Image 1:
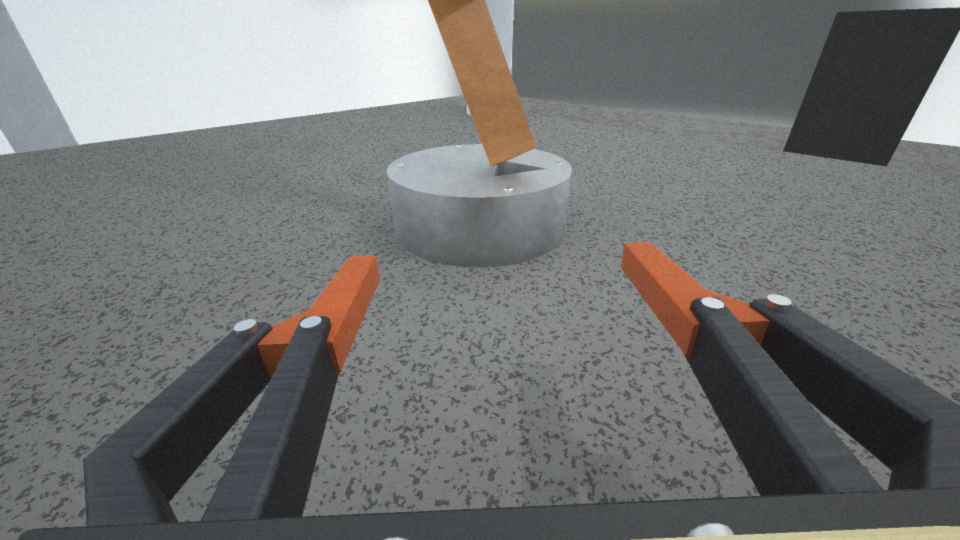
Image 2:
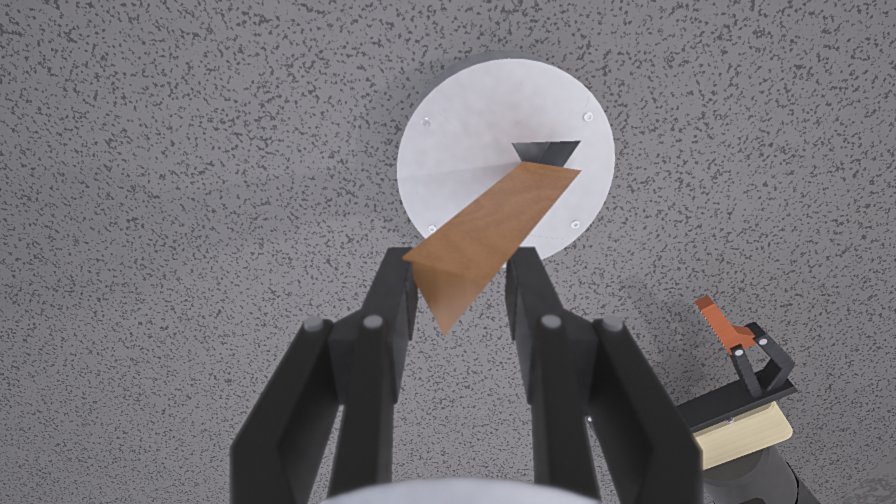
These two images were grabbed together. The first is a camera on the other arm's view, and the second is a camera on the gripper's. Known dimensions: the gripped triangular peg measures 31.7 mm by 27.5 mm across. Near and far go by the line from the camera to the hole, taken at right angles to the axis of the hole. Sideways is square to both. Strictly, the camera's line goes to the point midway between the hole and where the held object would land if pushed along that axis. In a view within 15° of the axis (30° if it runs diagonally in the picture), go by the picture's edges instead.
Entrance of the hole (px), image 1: (513, 167)
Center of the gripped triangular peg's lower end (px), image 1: (508, 159)
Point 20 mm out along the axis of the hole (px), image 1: (514, 135)
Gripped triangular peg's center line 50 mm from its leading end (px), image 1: (478, 77)
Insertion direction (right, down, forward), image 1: [0.01, 0.86, 0.51]
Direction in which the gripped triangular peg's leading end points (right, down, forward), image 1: [0.37, 0.91, 0.20]
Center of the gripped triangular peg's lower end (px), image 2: (549, 182)
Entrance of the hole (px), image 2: (544, 161)
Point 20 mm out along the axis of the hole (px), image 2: (552, 173)
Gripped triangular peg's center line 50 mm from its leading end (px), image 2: (517, 216)
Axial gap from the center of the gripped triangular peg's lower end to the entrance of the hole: 7.7 mm
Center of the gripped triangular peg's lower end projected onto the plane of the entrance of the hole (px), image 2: (547, 177)
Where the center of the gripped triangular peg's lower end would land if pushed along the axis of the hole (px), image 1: (508, 171)

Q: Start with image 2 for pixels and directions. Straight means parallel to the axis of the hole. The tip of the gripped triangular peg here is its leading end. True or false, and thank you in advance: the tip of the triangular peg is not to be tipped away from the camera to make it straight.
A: True

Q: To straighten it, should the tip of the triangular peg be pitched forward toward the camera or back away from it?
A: The tip should be pitched forward toward the camera.

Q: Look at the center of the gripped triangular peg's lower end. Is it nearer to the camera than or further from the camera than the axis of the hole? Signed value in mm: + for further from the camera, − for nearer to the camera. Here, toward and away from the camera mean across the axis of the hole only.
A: 8.8

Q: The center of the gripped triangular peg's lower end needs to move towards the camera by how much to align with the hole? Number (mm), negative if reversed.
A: 8.8

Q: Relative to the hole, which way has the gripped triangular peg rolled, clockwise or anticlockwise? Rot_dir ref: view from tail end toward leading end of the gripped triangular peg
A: Clockwise

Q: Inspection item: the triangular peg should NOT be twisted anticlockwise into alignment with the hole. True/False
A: False

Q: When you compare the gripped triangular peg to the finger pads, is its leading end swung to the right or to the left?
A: Right

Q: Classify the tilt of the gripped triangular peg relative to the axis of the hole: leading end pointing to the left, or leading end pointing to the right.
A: Right

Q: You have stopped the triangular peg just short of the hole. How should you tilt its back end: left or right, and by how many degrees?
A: Right, 22.8°
